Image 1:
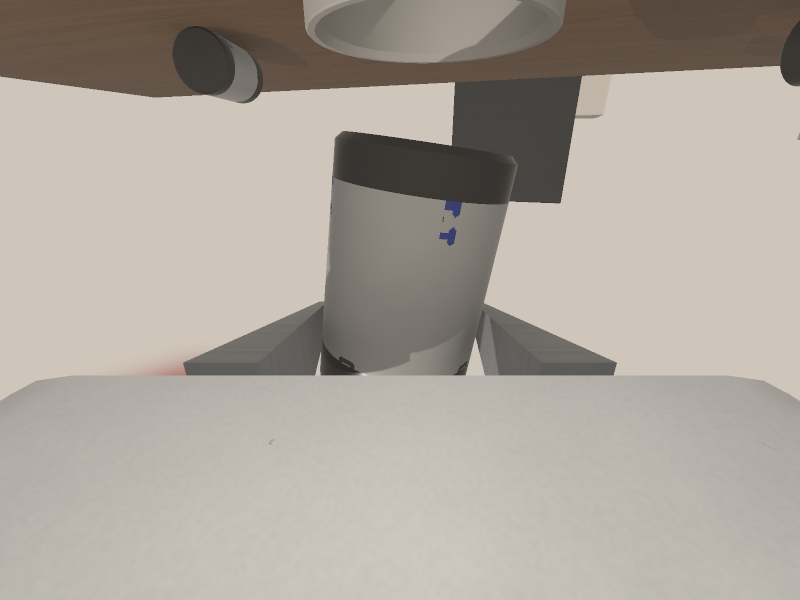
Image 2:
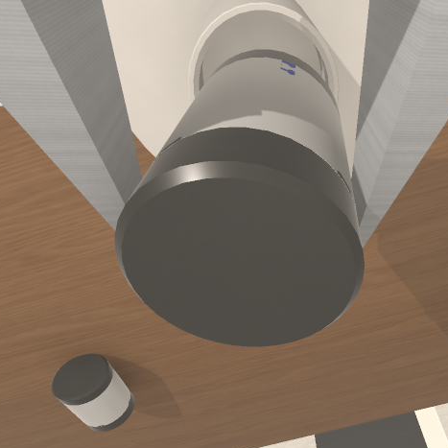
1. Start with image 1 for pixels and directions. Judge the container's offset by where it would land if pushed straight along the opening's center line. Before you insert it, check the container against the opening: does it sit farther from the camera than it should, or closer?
Farther
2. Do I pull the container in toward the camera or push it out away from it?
Pull it in toward the camera, 4 mm.
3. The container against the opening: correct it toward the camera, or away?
toward the camera
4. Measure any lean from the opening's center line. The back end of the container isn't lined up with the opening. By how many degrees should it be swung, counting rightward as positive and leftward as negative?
+8°
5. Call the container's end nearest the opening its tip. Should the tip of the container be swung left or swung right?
It should be swung left.
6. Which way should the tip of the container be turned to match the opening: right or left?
Left
